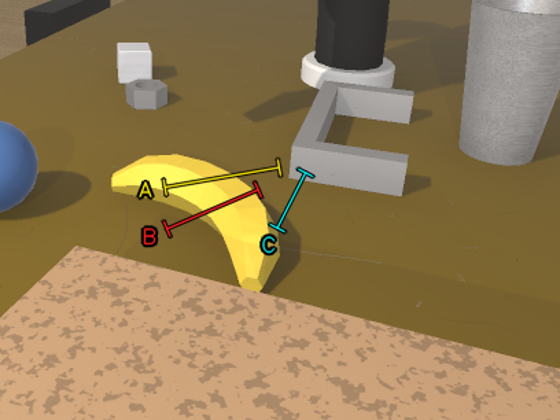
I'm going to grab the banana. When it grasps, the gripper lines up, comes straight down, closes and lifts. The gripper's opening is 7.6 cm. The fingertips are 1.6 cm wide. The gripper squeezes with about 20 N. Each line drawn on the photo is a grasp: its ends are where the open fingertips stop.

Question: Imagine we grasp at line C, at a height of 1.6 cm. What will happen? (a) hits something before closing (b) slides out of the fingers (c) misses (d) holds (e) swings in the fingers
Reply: a
